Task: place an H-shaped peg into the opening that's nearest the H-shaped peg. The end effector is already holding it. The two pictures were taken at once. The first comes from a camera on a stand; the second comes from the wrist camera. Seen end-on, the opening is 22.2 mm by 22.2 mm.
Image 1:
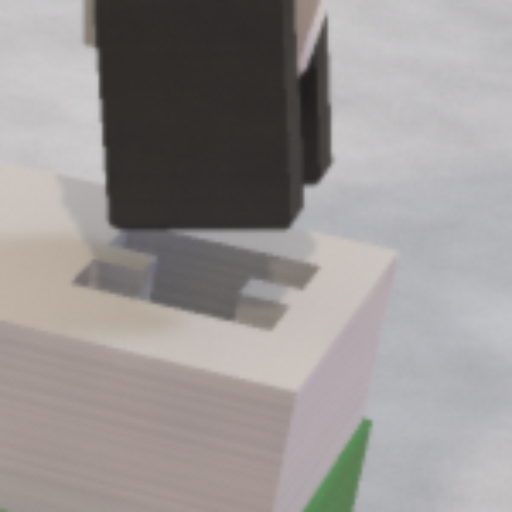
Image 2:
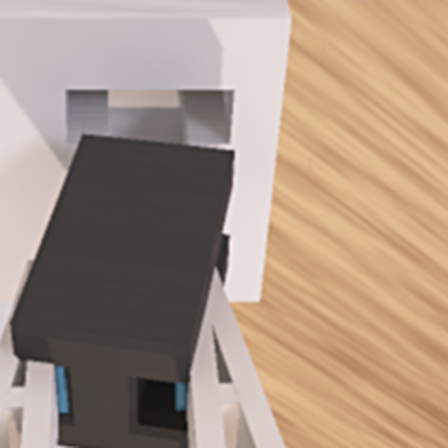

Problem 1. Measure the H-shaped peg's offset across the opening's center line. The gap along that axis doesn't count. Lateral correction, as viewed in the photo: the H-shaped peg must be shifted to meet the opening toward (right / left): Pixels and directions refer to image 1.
Left
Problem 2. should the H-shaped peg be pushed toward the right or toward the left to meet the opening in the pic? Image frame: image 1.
toward the left
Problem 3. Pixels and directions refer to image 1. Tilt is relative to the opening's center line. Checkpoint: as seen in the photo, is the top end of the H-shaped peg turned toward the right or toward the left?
left
